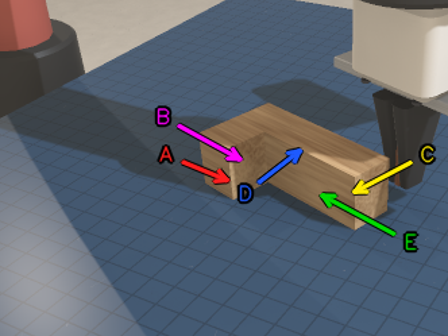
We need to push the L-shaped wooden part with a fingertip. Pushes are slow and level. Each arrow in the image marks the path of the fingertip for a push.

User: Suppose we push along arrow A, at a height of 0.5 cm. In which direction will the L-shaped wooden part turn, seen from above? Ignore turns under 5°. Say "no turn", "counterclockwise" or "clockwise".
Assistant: counterclockwise
